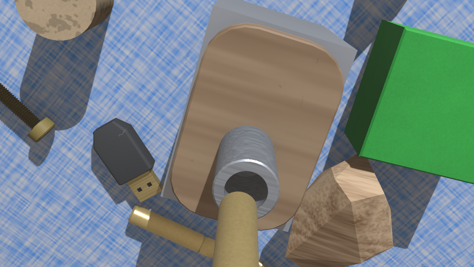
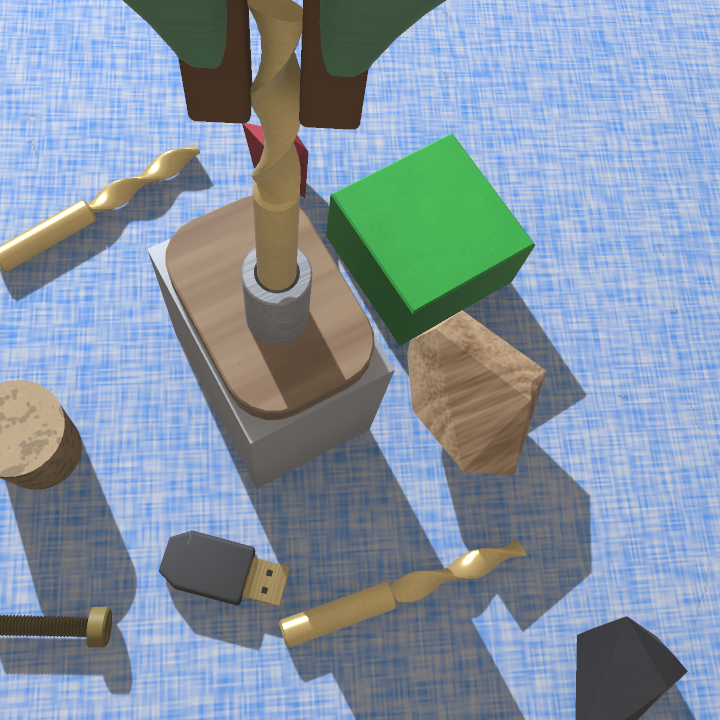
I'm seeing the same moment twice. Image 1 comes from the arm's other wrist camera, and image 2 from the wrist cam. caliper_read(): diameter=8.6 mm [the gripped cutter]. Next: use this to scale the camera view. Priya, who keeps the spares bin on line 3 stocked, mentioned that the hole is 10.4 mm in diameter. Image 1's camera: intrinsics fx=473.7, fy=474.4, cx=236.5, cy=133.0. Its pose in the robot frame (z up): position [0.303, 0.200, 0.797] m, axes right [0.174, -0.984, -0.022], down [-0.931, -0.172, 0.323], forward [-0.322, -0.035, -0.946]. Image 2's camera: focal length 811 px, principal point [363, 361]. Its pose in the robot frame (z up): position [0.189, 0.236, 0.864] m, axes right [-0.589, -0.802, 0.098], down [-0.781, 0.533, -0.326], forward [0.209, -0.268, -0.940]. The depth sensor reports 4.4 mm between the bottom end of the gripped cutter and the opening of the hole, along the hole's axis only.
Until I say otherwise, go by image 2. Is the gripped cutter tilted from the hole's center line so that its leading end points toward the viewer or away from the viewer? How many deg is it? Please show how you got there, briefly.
Leading end at [276, 273]
50 mm back along its center line: [275, 142]
If it were straight, that would be at [275, 142]
The difference has a component of 0.0 px away from the viewer
At about 5.28 px/mm, that's 0.0 / 5.28 = 0.0 mm
Its tail end leans asin(0.0 / 50) = 0° that way
Final answer: 0 degrees
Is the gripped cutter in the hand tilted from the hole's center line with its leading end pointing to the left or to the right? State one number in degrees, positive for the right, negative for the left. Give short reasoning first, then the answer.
Leading end at [276, 273]
50 mm back along its center line: [275, 142]
If it were straight, that would be at [275, 142]
The difference has a component of 0.0 px to the left
At about 6.19 px/mm, that's 0.0 / 6.19 = 0.0 mm
Its tail end leans asin(0.0 / 50) = 0° that way
Final answer: 0
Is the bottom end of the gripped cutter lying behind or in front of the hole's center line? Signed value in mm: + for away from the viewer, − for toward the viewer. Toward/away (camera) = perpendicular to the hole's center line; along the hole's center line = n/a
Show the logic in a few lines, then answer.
Image 2: leading end at [276, 273], hole at [276, 272]
Image 1: leading end at [238, 206], hole at [245, 191]
Let g be the gap along the axis, d the offset away from image 2's camera, and s the offset to the right in image 2
s ≈ 0.0 mm
In image 2 it looks -0.4 mm out along the axis: 0.43 g + 0.9 d = -0.4
In image 1 it looks 3.5 mm out along the axis: 0.44 g - 0.65 d + 0.62 s = 3.5
Solving: g = 4.3 mm, d = -2.5 mm
Final answer: -2.5
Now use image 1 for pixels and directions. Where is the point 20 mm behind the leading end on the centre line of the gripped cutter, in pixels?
[236, 256]
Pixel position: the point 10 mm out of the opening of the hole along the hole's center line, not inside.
[245, 211]
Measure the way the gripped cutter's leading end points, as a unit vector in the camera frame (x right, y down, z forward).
[0.02, -0.32, 0.95]
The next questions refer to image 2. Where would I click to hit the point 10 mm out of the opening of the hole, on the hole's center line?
[276, 252]
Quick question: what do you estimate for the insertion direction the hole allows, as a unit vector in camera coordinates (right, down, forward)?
[-0.10, 0.33, 0.94]
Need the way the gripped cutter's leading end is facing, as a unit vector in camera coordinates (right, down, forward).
[-0.10, 0.33, 0.94]
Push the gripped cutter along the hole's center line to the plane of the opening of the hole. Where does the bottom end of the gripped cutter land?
[276, 282]
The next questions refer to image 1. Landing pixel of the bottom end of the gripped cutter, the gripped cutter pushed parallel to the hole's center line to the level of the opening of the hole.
[238, 198]
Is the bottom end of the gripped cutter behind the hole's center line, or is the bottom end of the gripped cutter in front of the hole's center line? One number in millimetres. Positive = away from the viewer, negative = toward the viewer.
1.8
